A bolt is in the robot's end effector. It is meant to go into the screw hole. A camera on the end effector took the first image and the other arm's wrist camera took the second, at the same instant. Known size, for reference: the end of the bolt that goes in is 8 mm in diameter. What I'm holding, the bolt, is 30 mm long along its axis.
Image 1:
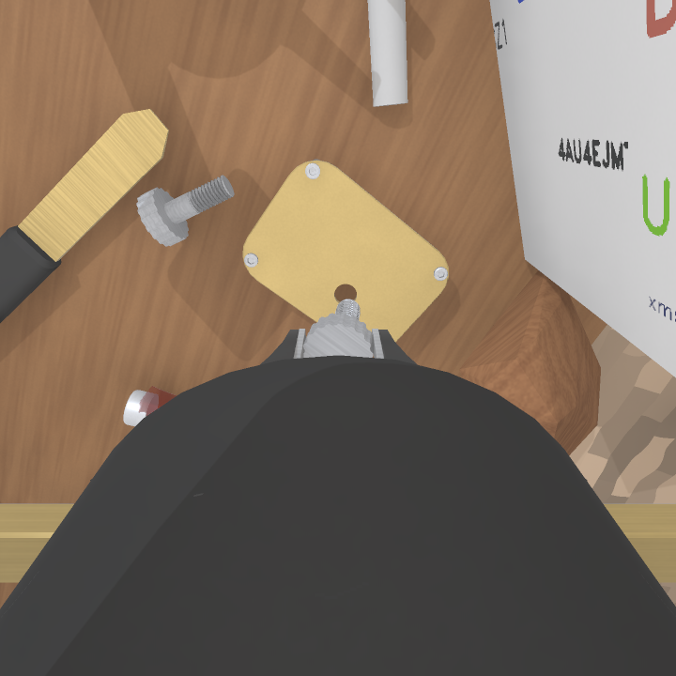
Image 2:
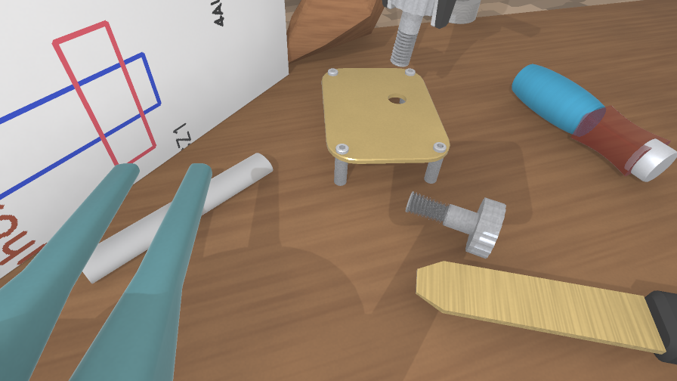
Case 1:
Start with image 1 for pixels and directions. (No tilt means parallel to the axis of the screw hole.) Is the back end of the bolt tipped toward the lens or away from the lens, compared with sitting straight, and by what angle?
Away from the lens, 2.6°
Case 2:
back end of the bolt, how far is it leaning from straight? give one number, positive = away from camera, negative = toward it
+2.6°
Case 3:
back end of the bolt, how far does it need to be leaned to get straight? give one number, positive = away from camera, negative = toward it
-2.6°
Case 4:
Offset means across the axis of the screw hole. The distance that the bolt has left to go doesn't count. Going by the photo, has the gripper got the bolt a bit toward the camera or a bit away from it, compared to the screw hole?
A bit toward the camera, 1.1 mm.
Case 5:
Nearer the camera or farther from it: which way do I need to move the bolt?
Farther from it.
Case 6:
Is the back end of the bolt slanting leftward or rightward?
It slants leftward.
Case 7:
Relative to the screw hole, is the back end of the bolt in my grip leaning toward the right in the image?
No
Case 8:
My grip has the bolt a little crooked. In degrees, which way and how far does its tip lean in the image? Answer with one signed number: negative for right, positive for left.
-5.3°
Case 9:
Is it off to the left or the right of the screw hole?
right
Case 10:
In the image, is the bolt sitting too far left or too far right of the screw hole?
Right
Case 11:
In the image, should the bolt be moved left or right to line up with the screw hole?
Left
